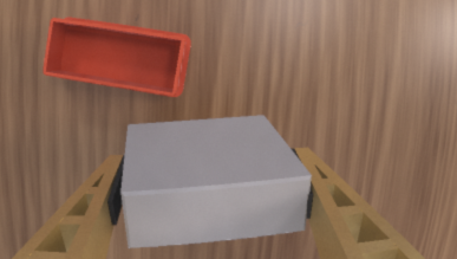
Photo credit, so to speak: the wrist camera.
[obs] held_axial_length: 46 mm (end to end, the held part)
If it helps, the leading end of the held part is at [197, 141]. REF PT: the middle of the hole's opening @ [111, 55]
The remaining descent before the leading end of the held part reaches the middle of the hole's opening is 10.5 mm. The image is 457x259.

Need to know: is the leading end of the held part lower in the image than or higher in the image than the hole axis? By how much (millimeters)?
29 mm lower
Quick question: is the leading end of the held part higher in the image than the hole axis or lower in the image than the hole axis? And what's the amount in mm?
29 mm lower
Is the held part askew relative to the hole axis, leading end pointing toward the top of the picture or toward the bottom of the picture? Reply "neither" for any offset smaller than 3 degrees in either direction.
up
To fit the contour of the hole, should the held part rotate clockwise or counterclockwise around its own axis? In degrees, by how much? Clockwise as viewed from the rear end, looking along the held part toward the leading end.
13 degrees clockwise
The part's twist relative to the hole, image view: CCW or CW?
CCW
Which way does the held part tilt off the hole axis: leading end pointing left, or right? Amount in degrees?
6 degrees left
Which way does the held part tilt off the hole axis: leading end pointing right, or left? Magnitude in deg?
6 degrees left
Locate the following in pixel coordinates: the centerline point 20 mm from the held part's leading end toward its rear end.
[205, 167]
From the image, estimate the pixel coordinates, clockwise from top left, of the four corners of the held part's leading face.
[130, 125], [261, 116], [259, 156], [134, 166]
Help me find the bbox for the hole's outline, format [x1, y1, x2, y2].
[45, 21, 181, 92]
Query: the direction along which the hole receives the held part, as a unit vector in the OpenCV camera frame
[0.04, -0.13, 0.99]
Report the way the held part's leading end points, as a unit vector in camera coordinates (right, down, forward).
[-0.07, -0.33, 0.94]
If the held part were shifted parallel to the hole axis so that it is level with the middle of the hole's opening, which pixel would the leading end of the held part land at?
[197, 135]
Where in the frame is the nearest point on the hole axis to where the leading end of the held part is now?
[105, 55]
